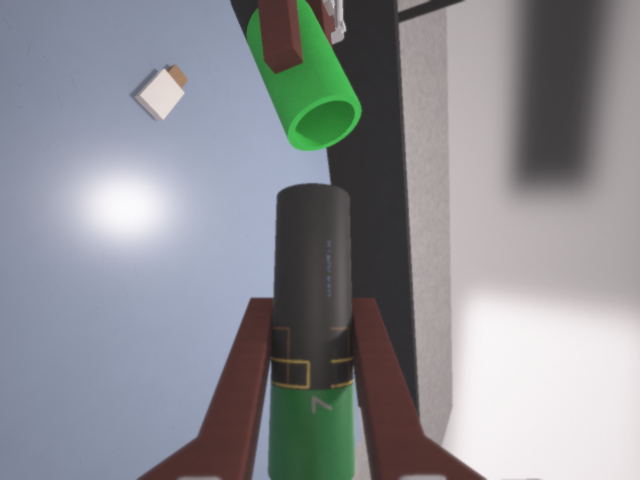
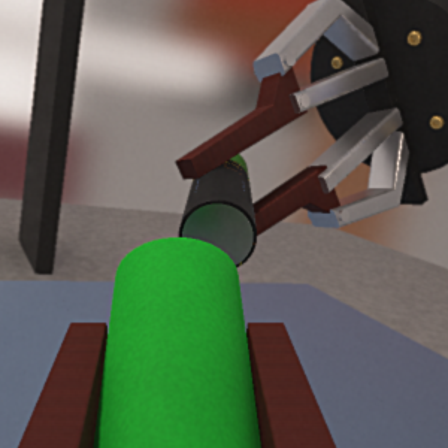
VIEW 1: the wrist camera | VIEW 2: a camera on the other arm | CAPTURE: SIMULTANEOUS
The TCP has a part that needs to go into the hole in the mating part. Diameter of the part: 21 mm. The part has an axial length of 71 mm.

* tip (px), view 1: [312, 197]
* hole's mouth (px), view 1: [324, 125]
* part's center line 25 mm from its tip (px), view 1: [312, 283]
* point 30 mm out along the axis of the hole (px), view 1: [361, 203]
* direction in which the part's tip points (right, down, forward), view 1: [0.00, -0.97, 0.23]
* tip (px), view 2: [217, 237]
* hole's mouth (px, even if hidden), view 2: [177, 282]
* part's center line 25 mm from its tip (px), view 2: [219, 208]
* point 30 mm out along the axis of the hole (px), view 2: [177, 195]
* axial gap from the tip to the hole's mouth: 25.1 mm
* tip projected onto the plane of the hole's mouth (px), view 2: [224, 312]
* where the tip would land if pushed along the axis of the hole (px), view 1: [283, 128]
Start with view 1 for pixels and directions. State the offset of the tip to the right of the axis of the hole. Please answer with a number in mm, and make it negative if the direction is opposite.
-12.3
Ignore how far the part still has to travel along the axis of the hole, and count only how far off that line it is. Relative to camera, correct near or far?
Far
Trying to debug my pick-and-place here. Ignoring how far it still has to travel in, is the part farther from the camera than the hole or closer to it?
Closer
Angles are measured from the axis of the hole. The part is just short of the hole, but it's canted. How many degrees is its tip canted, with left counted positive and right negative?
-22°
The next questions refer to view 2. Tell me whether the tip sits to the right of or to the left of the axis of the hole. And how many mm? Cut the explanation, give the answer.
10.0 mm right
